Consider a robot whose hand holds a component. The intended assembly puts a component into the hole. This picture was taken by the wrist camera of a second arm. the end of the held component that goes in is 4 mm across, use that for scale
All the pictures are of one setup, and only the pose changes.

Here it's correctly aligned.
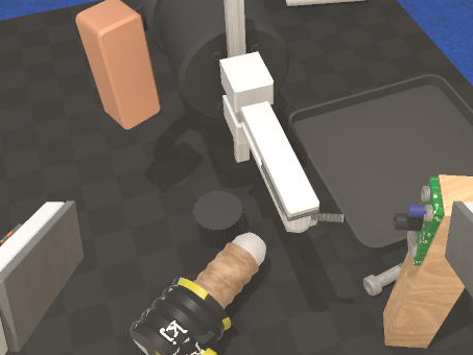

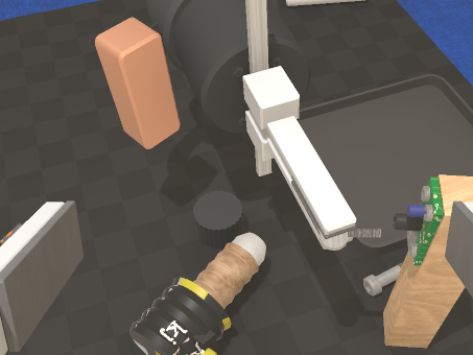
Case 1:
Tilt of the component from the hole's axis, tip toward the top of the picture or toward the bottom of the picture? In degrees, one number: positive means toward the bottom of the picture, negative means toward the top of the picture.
-3
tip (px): (380, 233)

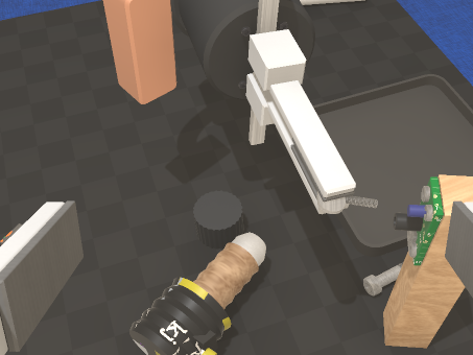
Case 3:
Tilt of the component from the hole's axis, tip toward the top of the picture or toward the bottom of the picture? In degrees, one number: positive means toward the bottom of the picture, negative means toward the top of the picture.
5
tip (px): (376, 203)

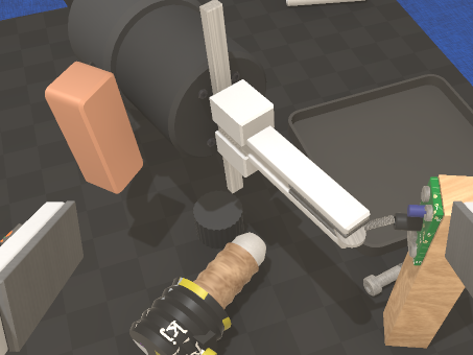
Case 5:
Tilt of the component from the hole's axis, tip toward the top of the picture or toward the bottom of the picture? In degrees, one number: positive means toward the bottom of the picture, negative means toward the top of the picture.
-17
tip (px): (392, 219)

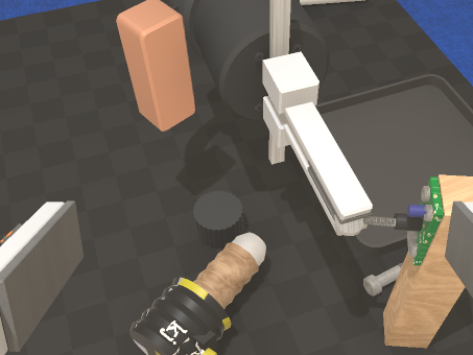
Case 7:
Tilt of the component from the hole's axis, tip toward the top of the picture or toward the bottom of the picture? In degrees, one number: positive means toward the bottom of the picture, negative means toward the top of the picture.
2
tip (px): (395, 222)

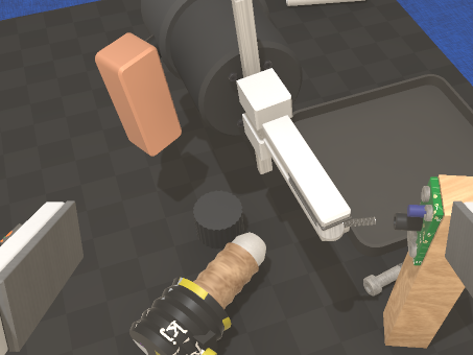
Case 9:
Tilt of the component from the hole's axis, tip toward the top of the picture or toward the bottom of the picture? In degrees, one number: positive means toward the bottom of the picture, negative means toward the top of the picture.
-8
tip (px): (375, 220)

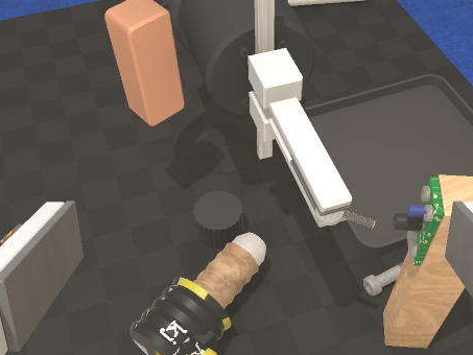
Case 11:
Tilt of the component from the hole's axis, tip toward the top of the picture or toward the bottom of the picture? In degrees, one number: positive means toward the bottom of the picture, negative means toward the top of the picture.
17
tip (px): (374, 224)

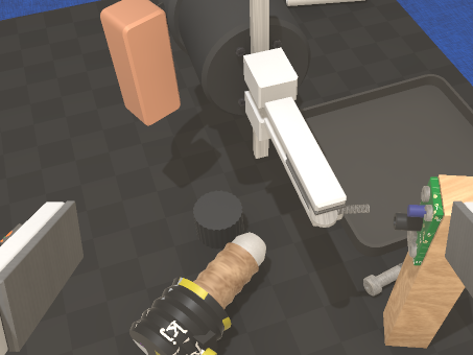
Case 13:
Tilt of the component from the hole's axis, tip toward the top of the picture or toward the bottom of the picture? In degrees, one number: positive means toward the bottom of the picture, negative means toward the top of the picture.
-6
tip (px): (368, 208)
